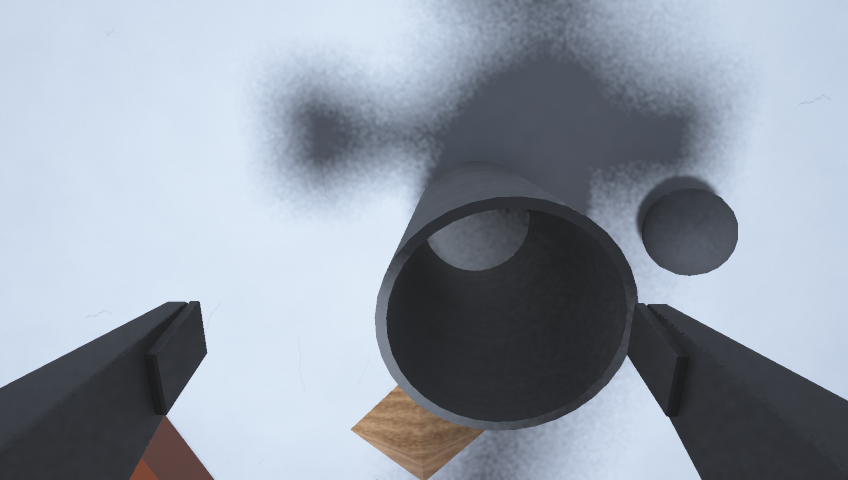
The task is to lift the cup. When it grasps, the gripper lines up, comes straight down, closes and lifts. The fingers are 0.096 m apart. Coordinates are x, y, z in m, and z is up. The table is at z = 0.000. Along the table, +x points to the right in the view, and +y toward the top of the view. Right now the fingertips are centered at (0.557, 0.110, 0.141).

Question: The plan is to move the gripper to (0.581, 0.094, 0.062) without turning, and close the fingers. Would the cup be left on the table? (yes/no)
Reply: no
